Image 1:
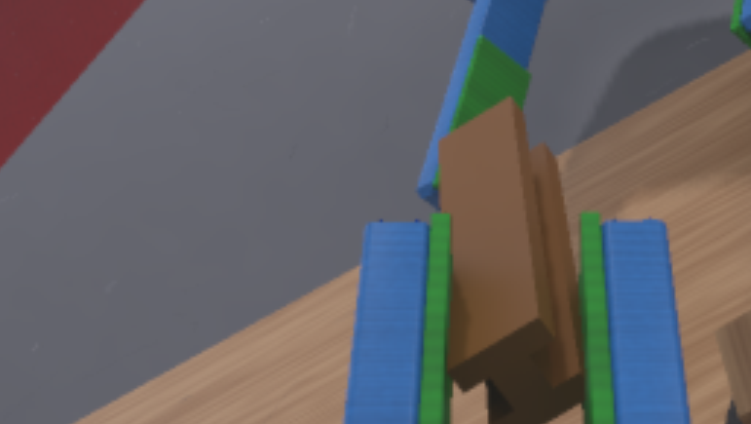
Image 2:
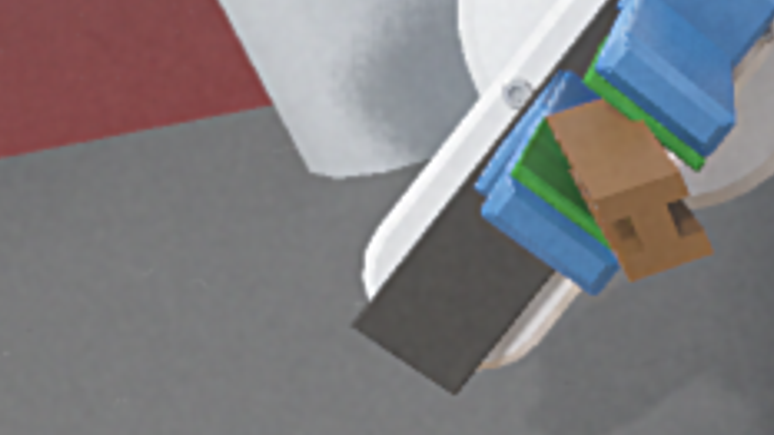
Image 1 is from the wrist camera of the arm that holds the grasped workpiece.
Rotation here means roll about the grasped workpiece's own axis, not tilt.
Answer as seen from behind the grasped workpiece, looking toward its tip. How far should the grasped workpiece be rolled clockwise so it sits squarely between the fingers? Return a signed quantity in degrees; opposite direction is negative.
+32.3
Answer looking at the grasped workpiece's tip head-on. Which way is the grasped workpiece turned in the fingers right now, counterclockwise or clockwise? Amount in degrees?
Clockwise, 32.3 degrees
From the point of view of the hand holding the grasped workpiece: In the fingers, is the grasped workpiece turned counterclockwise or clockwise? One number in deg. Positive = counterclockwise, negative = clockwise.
+32.3
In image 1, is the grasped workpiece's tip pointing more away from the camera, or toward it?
Away
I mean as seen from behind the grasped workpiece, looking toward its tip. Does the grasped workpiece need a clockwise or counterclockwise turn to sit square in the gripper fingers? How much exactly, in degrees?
Clockwise, 32.3 degrees
